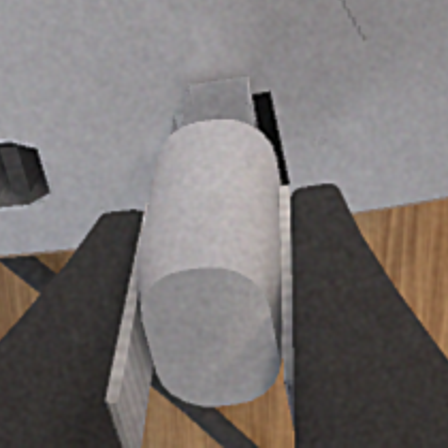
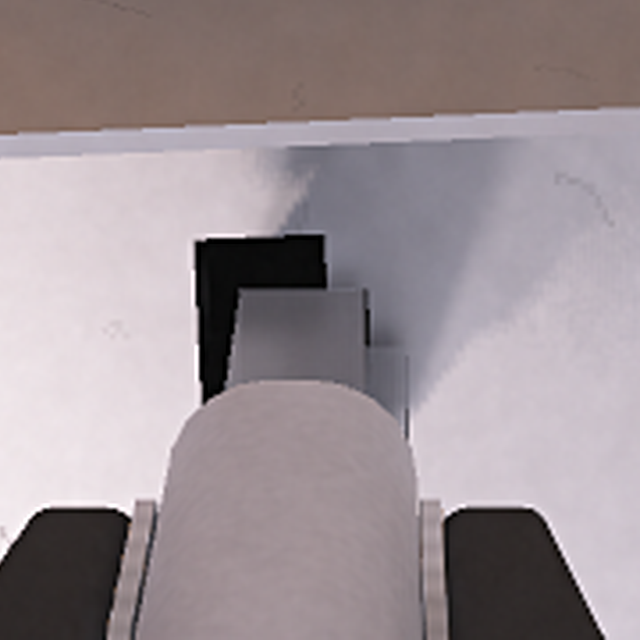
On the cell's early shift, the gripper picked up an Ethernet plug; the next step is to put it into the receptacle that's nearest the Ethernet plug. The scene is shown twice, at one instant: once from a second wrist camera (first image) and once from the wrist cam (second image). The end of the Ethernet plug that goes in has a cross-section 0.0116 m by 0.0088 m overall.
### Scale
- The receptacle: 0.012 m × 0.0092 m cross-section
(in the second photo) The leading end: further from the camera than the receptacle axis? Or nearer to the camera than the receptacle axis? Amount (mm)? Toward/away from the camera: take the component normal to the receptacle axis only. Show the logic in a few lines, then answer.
The second photo: leading end at (303, 388), receptacle at (263, 342)
The first photo: leading end at (227, 126), receptacle at (250, 143)
Let g be the gap along the axis, d the offset away from the second photo's camera, and s the offset to the right in the second photo
s ≈ 2.1 mm
In the second photo it looks 2.4 mm out along the axis: 0.42 g + 0.91 d - 0.02 s = 2.4
In the first photo it looks -1.5 mm out along the axis: 0.45 g - 0.86 d + 0.25 s = -1.5
Solving: g = 0.3 mm, d = 2.5 mm
Final answer: further, 2.5 mm
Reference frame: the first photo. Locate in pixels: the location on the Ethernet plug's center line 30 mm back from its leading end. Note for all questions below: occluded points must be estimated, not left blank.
(216, 273)
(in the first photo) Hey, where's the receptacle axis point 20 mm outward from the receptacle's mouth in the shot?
(238, 236)
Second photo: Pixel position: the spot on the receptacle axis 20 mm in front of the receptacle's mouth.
(261, 535)
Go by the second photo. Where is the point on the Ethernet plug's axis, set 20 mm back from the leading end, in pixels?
(288, 592)
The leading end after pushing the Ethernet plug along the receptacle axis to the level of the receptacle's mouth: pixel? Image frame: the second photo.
(303, 385)
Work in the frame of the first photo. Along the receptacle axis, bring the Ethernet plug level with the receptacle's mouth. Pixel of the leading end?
(227, 125)
